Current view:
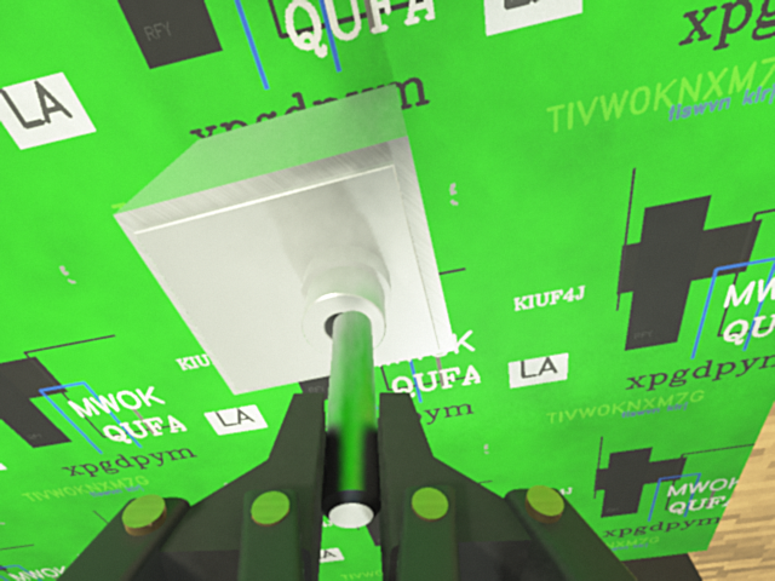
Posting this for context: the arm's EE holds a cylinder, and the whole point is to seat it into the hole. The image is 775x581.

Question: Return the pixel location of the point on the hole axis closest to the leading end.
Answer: (342, 341)

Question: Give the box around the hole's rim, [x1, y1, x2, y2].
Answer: [324, 313, 363, 343]

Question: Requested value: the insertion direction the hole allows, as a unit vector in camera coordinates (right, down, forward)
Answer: [-0.02, -0.58, 0.82]

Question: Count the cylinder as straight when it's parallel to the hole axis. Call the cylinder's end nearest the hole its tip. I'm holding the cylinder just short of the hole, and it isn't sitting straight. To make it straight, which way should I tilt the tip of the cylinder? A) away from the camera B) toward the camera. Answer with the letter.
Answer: B

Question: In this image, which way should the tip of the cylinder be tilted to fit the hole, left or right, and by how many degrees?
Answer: Right, 1.7 degrees

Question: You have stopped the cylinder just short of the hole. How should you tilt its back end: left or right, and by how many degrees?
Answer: Left, 1.7°

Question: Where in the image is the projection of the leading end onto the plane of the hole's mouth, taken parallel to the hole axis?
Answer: (353, 309)

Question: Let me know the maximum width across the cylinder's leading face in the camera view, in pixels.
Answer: 27 px

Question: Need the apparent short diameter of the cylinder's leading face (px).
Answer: 21 px

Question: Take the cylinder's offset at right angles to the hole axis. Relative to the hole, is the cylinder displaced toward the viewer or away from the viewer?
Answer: Toward the viewer

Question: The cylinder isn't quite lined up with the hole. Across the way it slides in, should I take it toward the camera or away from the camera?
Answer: away

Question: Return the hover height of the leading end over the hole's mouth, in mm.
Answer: 6 mm

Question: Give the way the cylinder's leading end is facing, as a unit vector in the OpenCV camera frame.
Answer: [-0.06, -0.55, 0.83]

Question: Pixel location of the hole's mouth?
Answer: (343, 328)

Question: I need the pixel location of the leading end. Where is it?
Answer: (352, 322)

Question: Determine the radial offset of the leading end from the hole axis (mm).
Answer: 7 mm
